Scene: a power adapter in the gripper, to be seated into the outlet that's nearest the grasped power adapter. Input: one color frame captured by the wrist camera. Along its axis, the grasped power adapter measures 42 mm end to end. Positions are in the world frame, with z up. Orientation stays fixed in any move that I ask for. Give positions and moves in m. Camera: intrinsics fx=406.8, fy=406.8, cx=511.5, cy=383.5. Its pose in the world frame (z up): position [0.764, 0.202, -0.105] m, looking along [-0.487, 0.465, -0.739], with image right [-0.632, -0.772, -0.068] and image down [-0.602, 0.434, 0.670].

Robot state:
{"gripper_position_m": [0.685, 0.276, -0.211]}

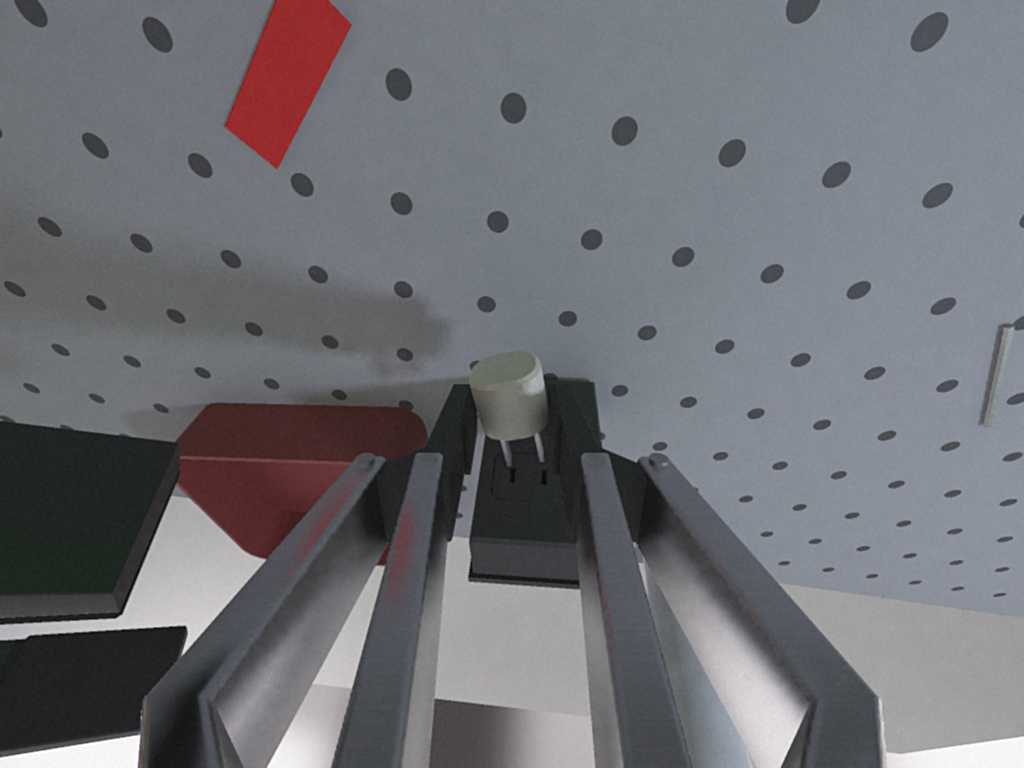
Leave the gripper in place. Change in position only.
[0.000, 0.000, 0.000]
